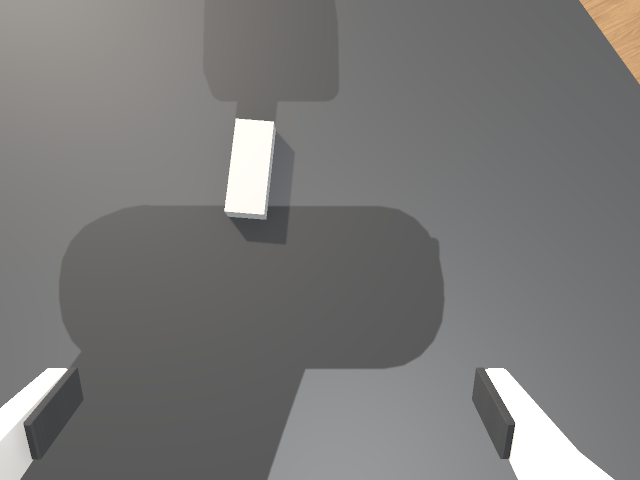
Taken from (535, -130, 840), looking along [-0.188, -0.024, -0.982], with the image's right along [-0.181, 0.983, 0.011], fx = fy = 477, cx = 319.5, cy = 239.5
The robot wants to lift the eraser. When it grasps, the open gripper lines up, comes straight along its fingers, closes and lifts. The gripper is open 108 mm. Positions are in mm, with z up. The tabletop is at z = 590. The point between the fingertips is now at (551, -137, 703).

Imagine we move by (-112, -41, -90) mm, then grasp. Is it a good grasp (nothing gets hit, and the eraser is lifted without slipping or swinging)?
No.

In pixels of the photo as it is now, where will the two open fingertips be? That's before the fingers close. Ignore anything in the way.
(150, 123) and (363, 124)

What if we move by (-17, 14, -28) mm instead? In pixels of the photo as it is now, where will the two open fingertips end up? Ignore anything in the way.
(174, 329) and (491, 329)

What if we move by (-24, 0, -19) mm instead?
(130, 300) and (463, 301)

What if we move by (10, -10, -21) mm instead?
(75, 401) and (417, 401)

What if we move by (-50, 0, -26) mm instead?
(156, 228) and (466, 229)

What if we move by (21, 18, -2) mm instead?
(128, 473) and (526, 472)

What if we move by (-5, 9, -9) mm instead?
(131, 369) and (497, 370)
